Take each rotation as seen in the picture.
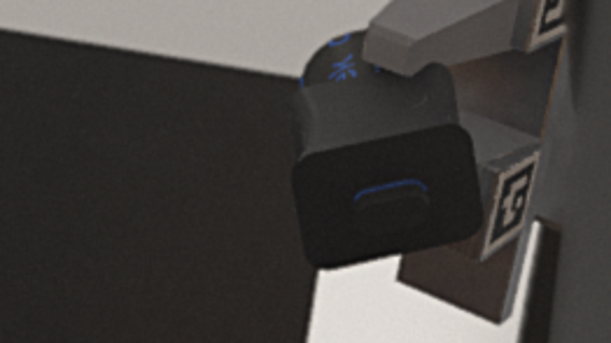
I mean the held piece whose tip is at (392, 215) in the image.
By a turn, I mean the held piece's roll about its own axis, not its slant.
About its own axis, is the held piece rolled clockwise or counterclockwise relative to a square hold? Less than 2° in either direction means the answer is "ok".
counterclockwise
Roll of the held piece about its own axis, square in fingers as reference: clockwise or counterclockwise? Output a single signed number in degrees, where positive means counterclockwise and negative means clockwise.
20
